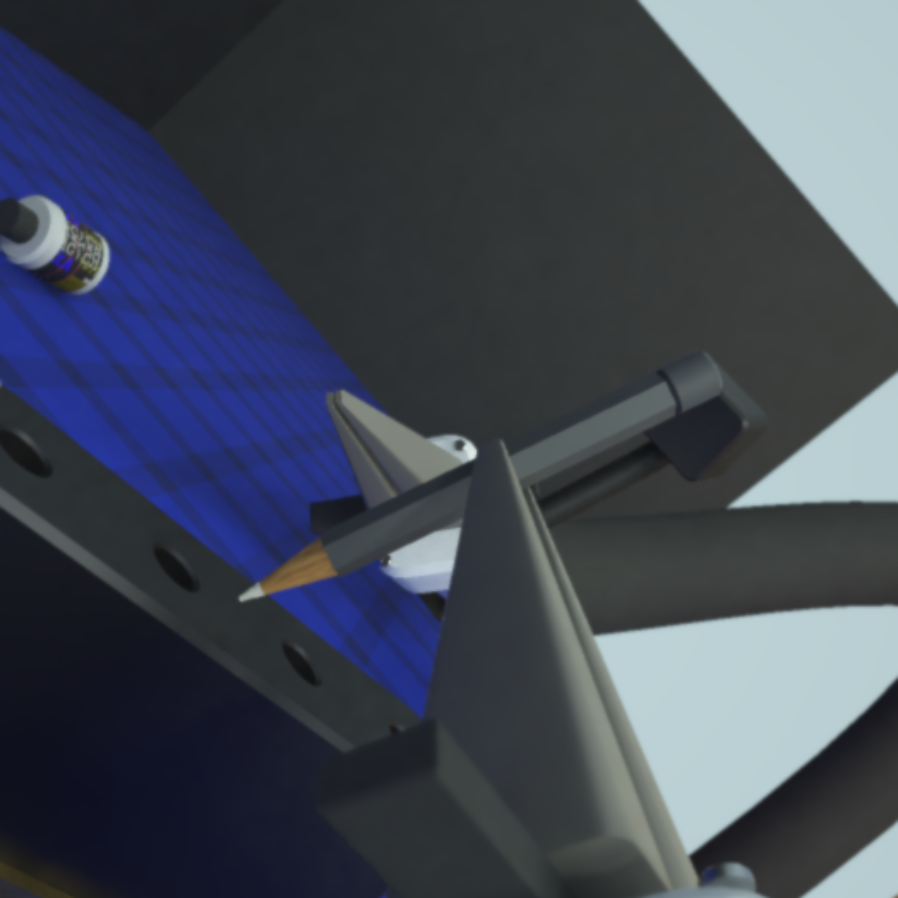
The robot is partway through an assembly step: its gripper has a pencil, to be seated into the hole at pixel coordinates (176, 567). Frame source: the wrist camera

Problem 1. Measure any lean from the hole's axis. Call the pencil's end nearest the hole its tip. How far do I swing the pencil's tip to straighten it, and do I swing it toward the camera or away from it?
7°, away from the camera
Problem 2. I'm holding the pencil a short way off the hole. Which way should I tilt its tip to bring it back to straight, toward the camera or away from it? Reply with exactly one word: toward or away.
away
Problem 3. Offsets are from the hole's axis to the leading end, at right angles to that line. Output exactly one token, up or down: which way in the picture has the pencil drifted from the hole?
down
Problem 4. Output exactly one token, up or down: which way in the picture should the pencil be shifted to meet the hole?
up
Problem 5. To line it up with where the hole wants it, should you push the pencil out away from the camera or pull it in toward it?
Pull in
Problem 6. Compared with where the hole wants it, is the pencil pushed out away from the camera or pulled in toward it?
Pushed out
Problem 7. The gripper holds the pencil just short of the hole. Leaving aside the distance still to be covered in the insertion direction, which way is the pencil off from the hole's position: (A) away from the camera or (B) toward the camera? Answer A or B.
A
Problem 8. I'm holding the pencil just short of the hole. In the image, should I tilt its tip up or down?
Down
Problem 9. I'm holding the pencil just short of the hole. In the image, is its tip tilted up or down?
Up
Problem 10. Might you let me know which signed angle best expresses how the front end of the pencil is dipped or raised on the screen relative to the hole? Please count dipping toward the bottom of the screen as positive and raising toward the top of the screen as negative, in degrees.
-15°
